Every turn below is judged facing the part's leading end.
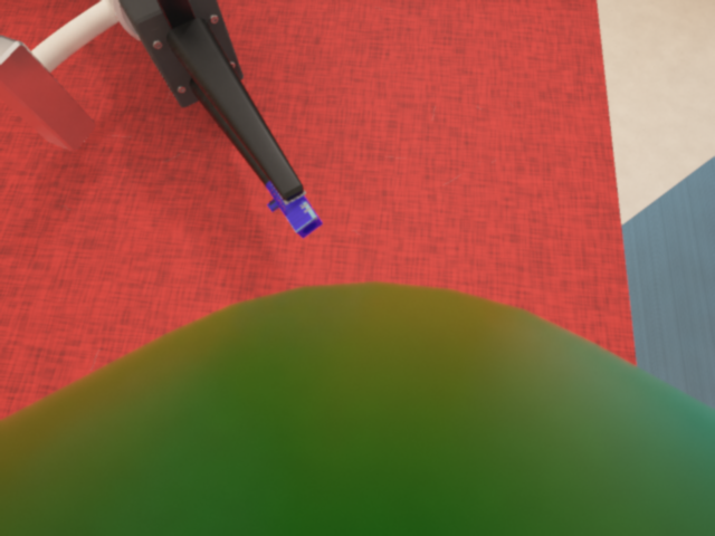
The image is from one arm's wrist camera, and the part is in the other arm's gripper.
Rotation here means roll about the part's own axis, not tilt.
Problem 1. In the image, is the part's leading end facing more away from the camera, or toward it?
Toward

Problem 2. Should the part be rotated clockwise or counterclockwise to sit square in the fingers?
Clockwise
